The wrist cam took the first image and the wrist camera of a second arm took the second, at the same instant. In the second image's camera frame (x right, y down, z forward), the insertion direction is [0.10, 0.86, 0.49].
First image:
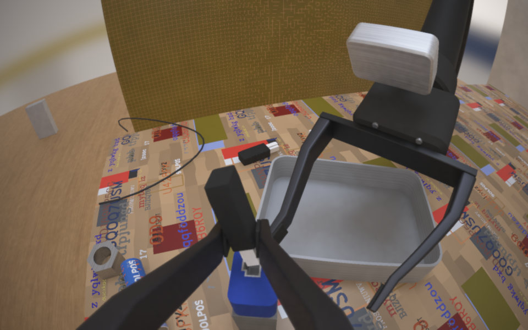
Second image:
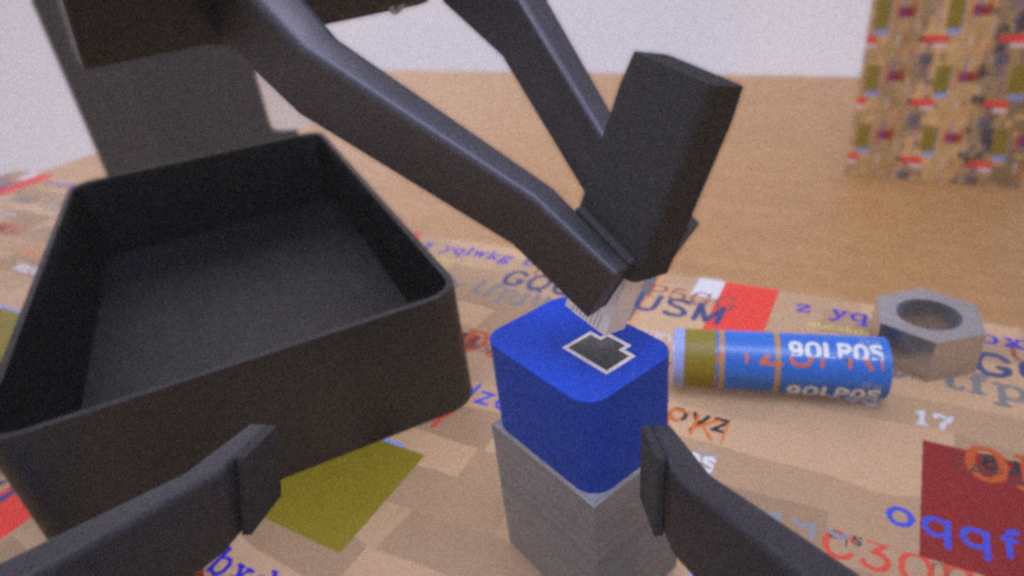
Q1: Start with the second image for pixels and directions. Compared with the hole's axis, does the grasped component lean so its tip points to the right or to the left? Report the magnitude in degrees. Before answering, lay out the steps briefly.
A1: Tip at [594, 317]
50 mm back along its center line: [682, 83]
If it were straight, that would be at [581, 74]
The difference has a component of 101.3 px to the right
At about 5.88 px/mm, that's 101.3 / 5.88 = 17.2 mm
Its upper end leans asin(17.2 / 50) = 20° that way, so its tip points to the left
Answer: 20° left

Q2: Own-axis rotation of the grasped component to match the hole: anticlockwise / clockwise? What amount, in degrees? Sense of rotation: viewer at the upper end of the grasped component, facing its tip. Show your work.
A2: Across its tip, its midline runs from [574, 302] to [614, 333]
Matched to the hole, that would run from [576, 302] to [613, 333]
So it's rolled about 4° anticlockwise
Answer: 4° clockwise

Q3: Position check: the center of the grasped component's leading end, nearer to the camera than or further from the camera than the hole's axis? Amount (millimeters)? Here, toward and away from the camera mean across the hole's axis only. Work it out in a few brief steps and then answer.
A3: The second image: tip at [594, 317], hole at [598, 351]
The first image: tip at [254, 257], hole at [253, 266]
Let g be the gap along the axis, d the offset away from the second image's camera, and s the offset to the right in the second image
s ≈ -0.5 mm
In the second image it looks 7.2 mm out along the axis: 0.81 g + 0.59 d = 7.2
In the first image it looks 4.4 mm out along the axis: 0.44 g - 0.52 d + 0.73 s = 4.4
Solving: g = 9.6 mm, d = -1.0 mm
Answer: 1.0 mm nearer

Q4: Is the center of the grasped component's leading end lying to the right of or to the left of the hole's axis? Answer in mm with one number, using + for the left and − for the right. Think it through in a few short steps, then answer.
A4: Tip at [594, 317], hole at [598, 351]
Gap along the axis ≈ 9.6 mm
Pushed straight in, it lands at [596, 354]
Its miss has a component of 2.3 px to the left
Scale that way ≈ 4.62 px/mm
Offset = 2.3 / 4.62 = 0.5 mm
Answer: 0.5

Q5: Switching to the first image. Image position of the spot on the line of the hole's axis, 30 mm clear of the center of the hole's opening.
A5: [250, 238]

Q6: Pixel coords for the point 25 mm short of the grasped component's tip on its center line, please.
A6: [239, 224]

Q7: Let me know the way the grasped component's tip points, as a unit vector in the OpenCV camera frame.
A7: [0.26, 0.87, 0.43]

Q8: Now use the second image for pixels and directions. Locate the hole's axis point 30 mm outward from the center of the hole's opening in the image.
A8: [592, 227]

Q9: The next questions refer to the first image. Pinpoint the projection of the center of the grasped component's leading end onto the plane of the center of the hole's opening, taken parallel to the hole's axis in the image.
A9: [255, 265]
